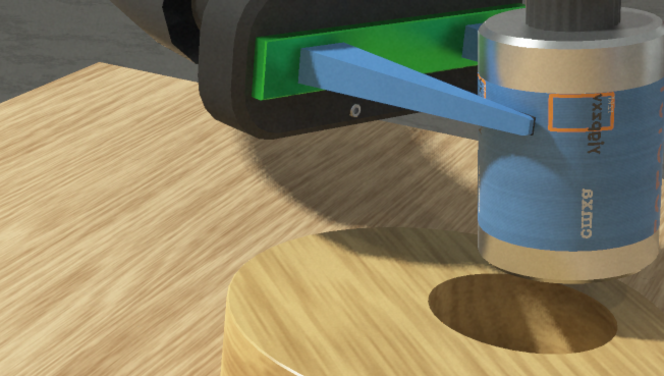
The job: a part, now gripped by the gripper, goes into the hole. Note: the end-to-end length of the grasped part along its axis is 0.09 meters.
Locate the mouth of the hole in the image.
[522, 311]

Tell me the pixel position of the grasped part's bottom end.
[566, 253]

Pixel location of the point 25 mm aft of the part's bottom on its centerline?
[568, 182]

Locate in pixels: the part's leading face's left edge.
[484, 250]

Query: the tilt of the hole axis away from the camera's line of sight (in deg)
66

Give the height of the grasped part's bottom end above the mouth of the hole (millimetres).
15.6

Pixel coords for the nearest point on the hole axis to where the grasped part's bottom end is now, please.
[529, 268]

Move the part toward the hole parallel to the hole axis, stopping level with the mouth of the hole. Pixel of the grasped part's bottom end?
[559, 295]

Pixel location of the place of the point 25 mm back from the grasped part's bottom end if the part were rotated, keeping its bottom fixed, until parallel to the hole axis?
[579, 183]

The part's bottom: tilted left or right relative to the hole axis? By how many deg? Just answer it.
8° right

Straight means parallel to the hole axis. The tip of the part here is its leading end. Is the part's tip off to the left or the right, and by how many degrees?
The right, 8°

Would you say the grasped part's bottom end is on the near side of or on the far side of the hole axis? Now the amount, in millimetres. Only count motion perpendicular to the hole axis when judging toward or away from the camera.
18.9 mm to the far side

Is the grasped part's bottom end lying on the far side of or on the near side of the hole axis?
Far side
